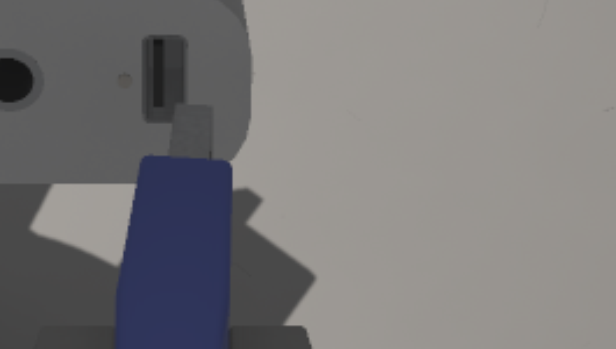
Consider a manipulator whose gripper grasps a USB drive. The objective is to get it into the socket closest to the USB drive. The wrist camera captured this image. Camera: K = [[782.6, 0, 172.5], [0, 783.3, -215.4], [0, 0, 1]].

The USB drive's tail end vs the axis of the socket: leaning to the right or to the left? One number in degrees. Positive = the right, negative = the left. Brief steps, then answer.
Tip at [193, 146]
20 mm back along its center line: [179, 290]
If it were straight, that would be at [199, 291]
The difference has a component of 19.1 px to the left
At about 10.43 px/mm, that's 19.1 / 10.43 = 1.8 mm
Its tail end leans asin(1.8 / 20) = 5° that way, so its tip points to the right
So: -5
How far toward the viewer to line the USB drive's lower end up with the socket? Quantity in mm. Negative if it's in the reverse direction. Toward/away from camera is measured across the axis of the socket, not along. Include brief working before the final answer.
Tip at [193, 146], socket at [164, 80]
Gap along the axis ≈ 12.4 mm
Pushed straight in, it lands at [191, 82]
Its miss has a component of 3.0 px away from the viewer
Scale that way ≈ 6.44 px/mm
Offset = 3.0 / 6.44 = 0.5 mm
So: 0.5
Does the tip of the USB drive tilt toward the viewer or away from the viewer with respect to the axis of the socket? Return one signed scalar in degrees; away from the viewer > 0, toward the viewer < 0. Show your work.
If it were straight, the USB drive would be seen about 39° from end-on
It's seen about 39° from end-on
Its tail end leans 39 - 39 = 0°
So: 0
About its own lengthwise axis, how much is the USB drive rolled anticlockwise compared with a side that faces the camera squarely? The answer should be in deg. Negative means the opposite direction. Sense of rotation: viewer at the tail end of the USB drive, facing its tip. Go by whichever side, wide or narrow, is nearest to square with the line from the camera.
4
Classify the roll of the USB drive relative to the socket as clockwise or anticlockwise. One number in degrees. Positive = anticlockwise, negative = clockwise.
0
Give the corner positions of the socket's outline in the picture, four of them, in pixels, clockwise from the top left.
[145, 38], [184, 38], [183, 120], [145, 120]
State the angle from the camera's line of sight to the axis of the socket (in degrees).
35°
